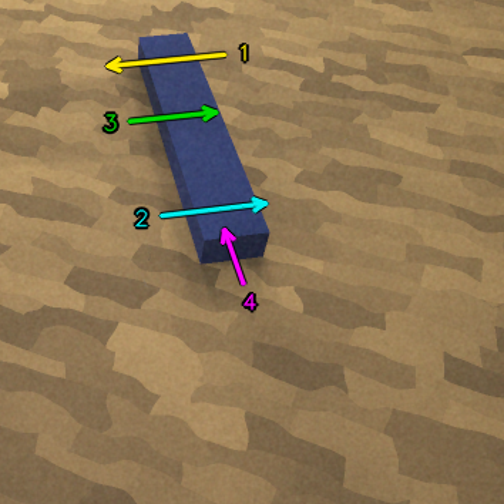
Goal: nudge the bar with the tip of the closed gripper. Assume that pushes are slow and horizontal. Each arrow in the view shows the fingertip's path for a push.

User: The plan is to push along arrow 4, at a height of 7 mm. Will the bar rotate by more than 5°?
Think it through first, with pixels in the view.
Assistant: The push goes from (243, 283) to (224, 230).
In the view, it goes mostly up.
The center of mass is at (193, 132). Projected to the push's height, it's at (192, 137).
The push's line passes through the center of mass.
Pushing up, through the center of mass, slides it with almost no turn.
Answer: No
